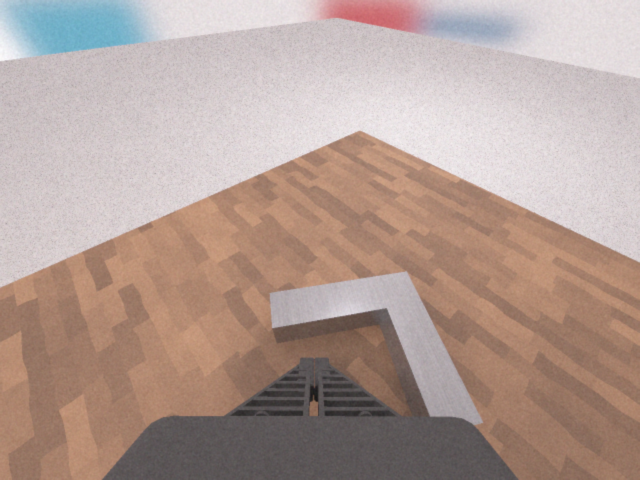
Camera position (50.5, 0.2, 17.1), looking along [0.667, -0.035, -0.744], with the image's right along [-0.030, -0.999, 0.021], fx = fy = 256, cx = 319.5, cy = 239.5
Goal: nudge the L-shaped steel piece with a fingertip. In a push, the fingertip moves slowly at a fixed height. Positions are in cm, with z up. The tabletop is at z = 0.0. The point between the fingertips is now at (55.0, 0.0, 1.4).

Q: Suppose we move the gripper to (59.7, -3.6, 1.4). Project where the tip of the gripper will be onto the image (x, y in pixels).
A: (364, 291)

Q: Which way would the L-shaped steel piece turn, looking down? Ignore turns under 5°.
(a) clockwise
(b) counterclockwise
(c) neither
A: a
